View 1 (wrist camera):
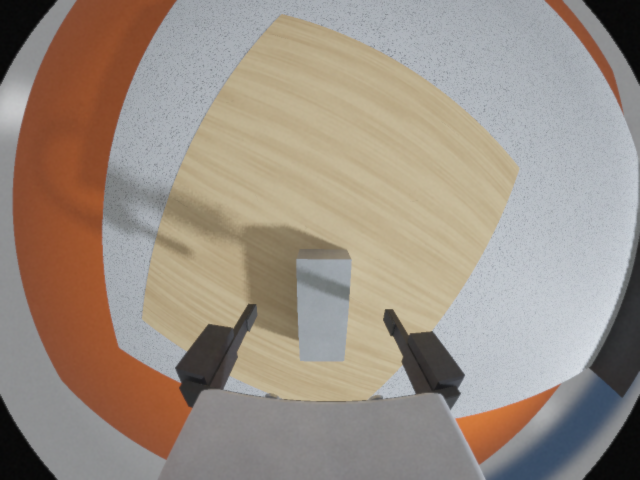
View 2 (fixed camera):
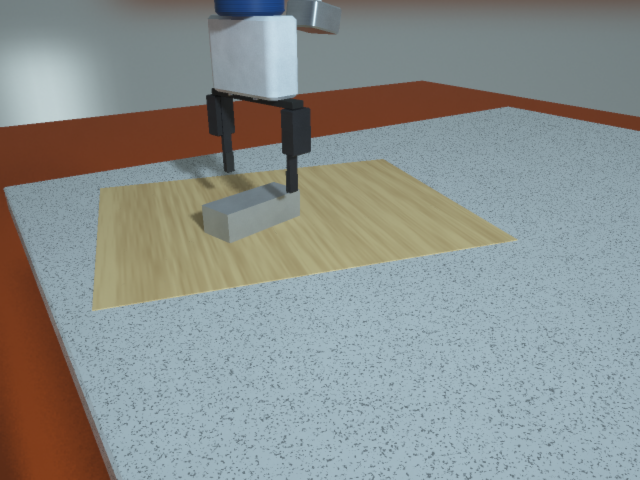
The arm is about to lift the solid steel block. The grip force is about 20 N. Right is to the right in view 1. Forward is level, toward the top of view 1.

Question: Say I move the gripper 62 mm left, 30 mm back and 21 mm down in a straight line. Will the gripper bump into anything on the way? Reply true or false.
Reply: true
